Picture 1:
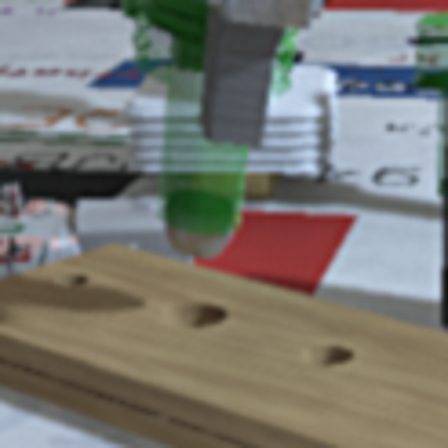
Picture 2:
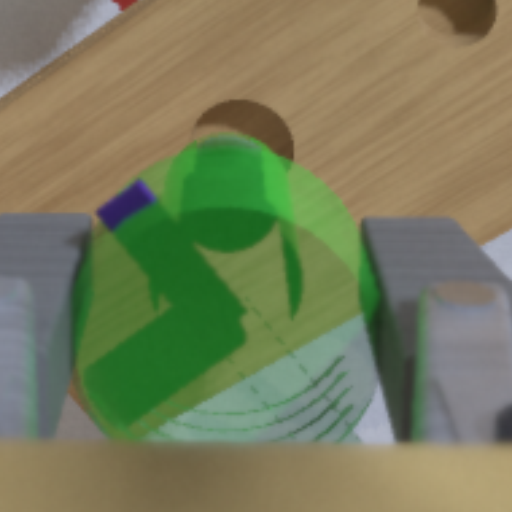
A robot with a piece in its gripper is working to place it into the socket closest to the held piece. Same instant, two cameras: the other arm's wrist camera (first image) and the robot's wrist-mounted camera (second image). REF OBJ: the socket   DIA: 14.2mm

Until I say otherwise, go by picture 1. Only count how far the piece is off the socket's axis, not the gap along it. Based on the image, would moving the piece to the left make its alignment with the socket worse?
No

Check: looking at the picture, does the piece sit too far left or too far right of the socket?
Too far right

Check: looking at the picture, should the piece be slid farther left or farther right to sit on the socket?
Farther left

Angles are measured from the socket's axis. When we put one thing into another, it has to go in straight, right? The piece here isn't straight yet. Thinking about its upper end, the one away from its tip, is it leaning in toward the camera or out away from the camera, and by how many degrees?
In toward the camera, 6 degrees.

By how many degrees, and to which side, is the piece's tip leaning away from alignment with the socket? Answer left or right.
9 degrees, left

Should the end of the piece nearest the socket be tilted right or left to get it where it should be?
right

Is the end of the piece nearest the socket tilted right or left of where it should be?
left

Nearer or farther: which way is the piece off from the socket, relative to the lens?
Farther

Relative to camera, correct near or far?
Near
